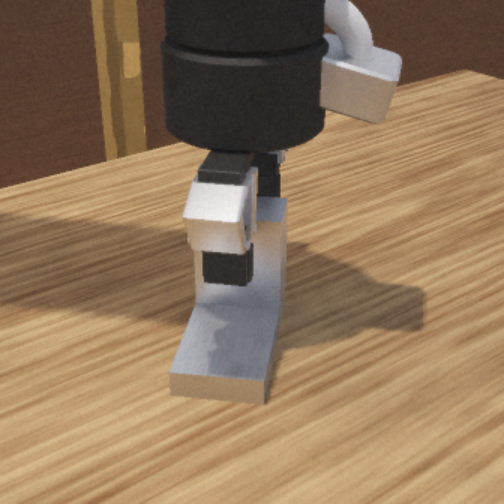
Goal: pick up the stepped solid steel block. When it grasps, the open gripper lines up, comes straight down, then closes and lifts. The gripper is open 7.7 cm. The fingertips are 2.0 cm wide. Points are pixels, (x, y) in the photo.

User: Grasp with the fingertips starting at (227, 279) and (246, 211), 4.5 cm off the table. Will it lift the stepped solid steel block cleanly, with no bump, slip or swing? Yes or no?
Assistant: Yes
